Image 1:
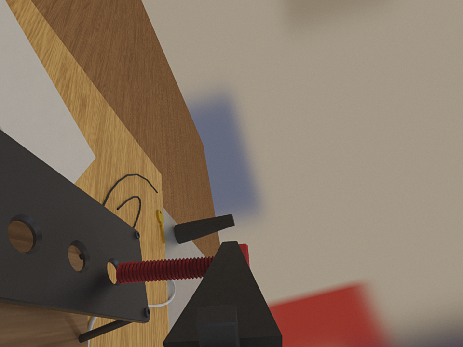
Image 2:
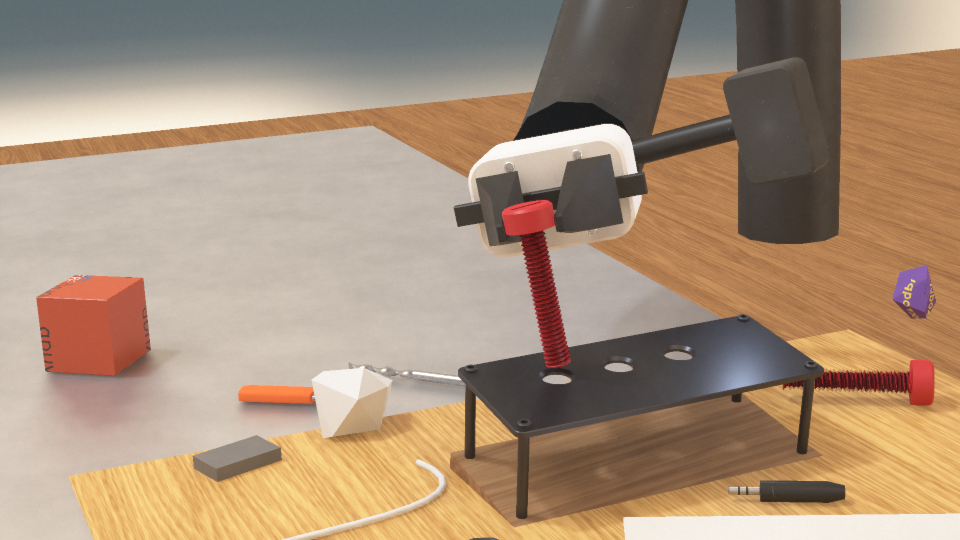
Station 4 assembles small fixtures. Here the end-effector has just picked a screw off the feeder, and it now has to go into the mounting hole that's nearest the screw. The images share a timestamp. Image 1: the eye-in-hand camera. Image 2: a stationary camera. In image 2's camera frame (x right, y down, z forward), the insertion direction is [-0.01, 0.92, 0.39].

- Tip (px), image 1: [120, 272]
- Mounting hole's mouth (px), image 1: [115, 271]
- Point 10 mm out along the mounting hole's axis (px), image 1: [131, 265]
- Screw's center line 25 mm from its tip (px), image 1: [163, 269]
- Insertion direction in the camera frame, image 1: [-0.93, 0.36, -0.02]
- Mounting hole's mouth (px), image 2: [557, 375]
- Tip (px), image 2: [558, 364]
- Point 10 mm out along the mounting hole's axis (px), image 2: [557, 355]
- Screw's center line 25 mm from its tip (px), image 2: [547, 311]
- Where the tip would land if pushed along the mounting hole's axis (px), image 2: [558, 372]
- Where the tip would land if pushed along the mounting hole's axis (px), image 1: [113, 275]
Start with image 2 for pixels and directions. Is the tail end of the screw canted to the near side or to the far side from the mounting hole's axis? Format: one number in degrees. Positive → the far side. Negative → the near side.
11.0
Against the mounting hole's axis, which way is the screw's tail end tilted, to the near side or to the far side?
Far side
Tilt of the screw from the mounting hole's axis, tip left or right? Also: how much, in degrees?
13.1° right
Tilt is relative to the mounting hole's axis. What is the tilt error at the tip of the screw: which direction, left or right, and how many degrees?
Right, 13.1°
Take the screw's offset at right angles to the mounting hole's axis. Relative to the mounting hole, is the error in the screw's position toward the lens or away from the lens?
Away from the lens
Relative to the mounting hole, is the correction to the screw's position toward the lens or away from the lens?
Toward the lens
